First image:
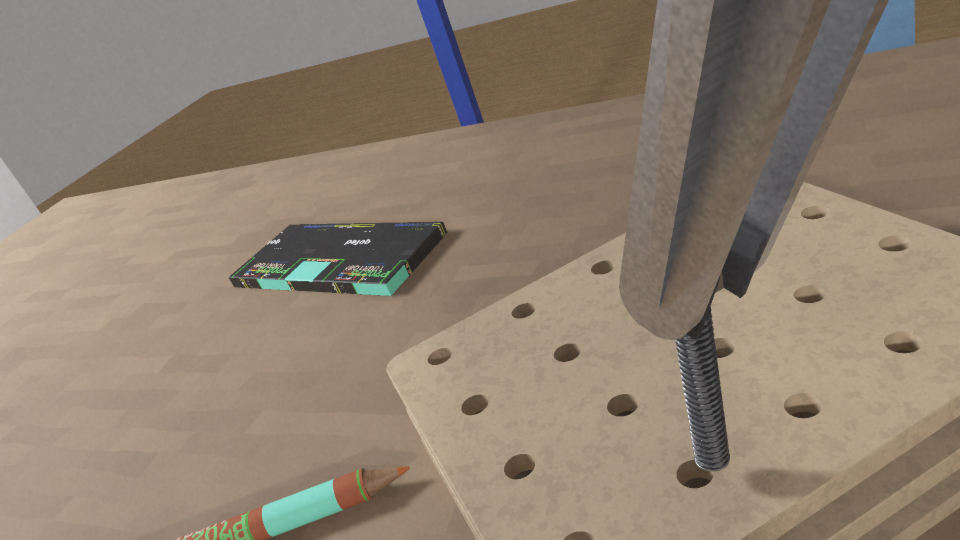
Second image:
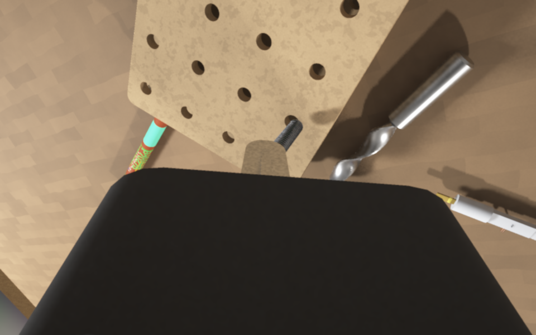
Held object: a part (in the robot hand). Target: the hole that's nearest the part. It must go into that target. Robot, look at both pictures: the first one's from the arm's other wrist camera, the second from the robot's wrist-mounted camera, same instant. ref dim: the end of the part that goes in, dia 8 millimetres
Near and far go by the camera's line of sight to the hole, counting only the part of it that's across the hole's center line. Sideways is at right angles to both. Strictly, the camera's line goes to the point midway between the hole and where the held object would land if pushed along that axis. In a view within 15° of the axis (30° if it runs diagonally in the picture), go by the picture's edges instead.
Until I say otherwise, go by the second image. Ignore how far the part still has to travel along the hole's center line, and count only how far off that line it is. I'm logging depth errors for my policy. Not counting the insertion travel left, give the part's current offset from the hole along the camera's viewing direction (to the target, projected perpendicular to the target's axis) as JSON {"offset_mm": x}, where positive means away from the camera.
{"offset_mm": -4}
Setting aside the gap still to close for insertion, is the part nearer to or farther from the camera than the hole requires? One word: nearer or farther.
nearer
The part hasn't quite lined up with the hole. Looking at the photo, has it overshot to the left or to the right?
It has overshot to the right.
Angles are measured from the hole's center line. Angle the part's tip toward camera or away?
toward
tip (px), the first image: (712, 459)
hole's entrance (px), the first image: (694, 473)
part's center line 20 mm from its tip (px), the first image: (702, 393)
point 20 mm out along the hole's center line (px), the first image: (680, 413)
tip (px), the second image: (296, 125)
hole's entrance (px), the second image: (291, 122)
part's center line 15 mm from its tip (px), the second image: (287, 137)
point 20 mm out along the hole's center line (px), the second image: (278, 139)
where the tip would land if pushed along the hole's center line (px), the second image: (299, 121)
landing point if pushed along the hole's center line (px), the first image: (716, 476)
